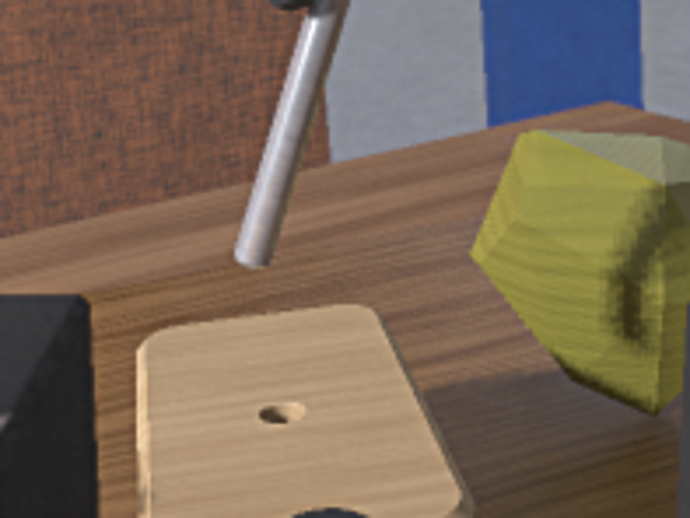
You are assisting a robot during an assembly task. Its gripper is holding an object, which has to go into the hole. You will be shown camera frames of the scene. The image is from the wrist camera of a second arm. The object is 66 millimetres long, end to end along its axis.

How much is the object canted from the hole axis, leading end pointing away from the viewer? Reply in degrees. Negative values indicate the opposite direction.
-1
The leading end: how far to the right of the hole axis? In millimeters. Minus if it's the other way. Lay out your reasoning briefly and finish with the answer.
Leading end at (250, 263), hole at (282, 412)
Gap along the axis ≈ 24.1 mm
Pushed straight in, it lands at (264, 406)
Its miss has a component of 17.6 px to the left
Scale that way ≈ 6.31 px/mm
Offset = 17.6 / 6.31 = 2.8 mm
=> -2.8
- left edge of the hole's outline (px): (260, 415)
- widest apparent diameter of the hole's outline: 45 px
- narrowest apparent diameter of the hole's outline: 19 px
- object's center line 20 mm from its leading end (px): (286, 144)
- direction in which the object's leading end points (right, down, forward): [-0.29, 0.95, 0.14]
